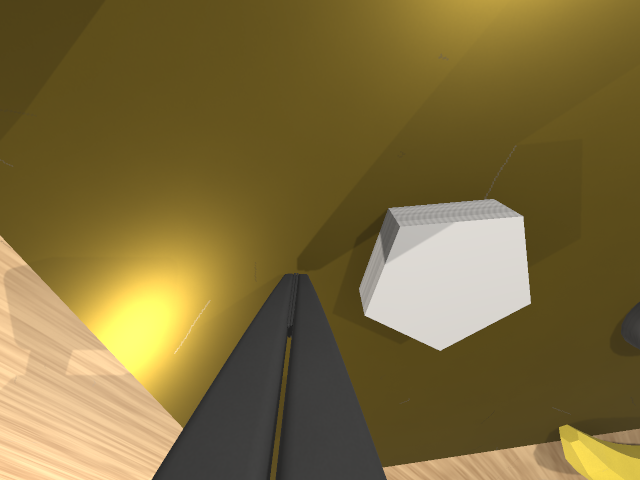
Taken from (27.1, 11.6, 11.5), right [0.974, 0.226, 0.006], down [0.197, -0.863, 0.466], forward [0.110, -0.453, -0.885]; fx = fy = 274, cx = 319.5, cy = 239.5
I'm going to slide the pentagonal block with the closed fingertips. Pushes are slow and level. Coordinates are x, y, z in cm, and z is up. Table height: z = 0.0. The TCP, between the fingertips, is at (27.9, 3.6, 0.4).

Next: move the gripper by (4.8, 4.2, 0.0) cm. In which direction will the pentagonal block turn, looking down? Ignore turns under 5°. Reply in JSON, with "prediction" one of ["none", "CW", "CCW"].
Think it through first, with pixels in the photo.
The push goes from (296, 278) to (421, 221).
In the photo, it goes mostly right.
The center of mass is at (441, 275). Projected to the push's height, it's at (436, 268).
The push's line passes above the center of mass.
Pushing right, above the center of mass, turns it clockwise.
Answer: {"prediction": "CW"}

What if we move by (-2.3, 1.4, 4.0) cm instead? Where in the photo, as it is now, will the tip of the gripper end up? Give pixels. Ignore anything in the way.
(227, 303)
